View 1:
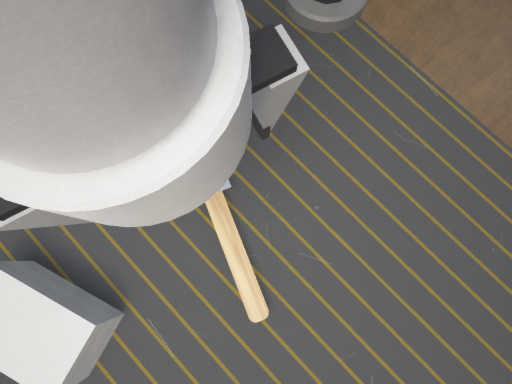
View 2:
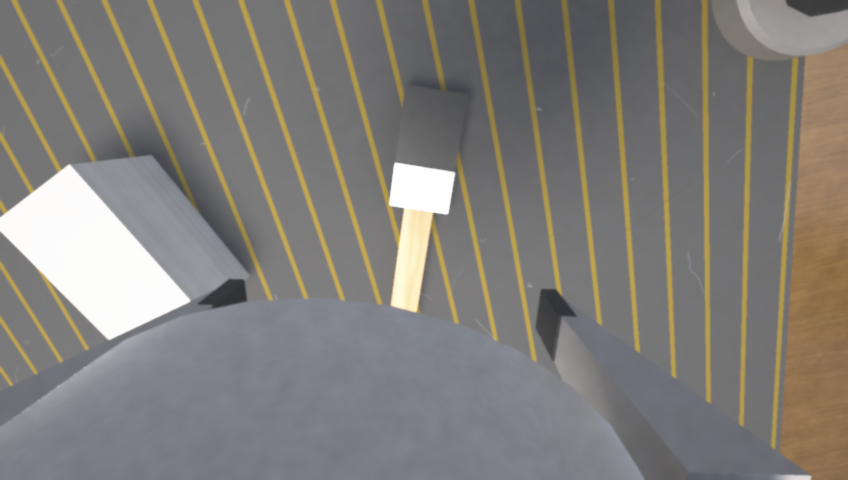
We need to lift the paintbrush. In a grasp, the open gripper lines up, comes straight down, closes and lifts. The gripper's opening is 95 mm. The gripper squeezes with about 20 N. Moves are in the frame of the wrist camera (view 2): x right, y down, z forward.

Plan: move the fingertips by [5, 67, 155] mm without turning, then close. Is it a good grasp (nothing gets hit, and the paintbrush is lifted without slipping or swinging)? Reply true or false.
true
